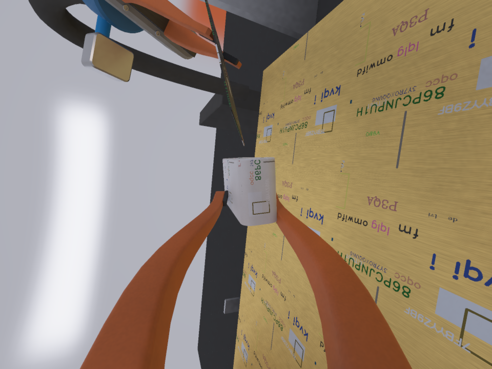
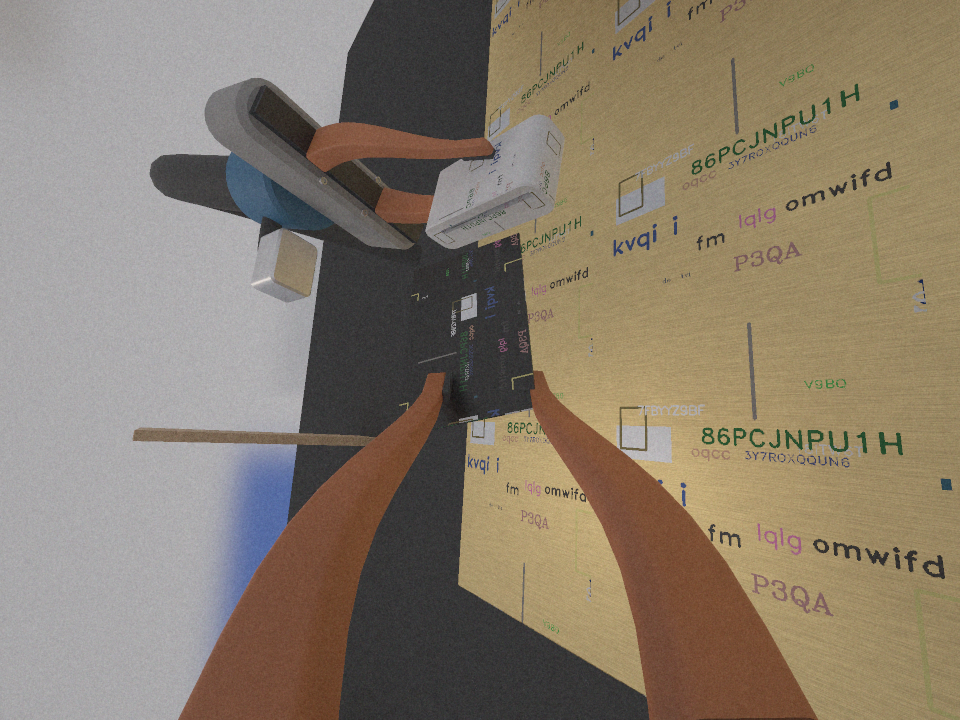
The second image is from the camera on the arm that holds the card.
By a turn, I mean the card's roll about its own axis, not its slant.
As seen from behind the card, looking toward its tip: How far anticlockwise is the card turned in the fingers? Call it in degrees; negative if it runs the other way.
23
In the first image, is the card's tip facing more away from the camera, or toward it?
Toward
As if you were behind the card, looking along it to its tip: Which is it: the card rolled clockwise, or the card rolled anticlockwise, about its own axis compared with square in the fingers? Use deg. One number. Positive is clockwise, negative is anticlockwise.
-23
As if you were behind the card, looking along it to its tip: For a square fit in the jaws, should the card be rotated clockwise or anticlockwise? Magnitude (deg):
23 deg clockwise
